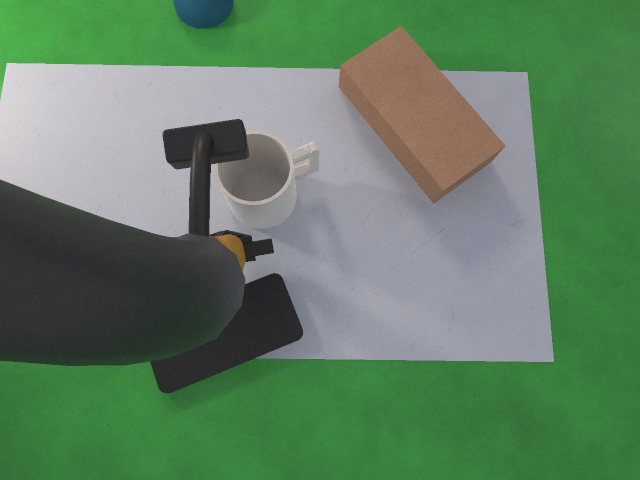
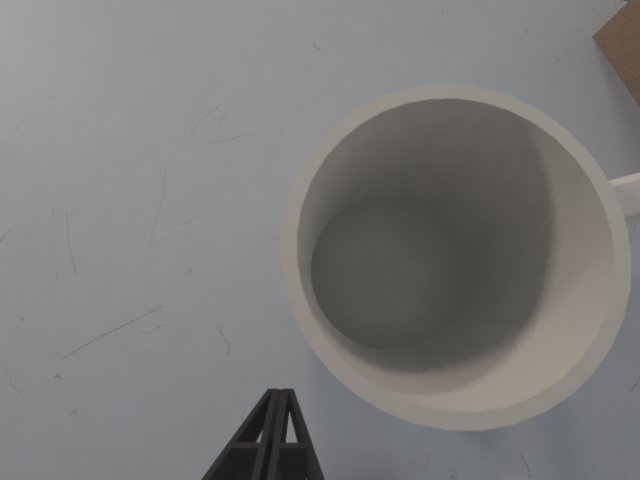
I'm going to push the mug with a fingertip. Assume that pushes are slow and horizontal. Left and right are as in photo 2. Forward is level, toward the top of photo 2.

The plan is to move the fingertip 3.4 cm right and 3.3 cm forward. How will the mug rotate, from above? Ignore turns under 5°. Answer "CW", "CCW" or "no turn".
no turn

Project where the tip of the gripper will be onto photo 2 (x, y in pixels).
(379, 300)

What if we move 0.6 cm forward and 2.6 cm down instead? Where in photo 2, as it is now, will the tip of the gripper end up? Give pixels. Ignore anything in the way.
(288, 364)

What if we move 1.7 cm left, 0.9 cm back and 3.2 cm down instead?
(248, 398)

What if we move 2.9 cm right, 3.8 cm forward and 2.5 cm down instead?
(358, 288)

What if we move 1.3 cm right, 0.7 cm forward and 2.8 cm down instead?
(320, 362)
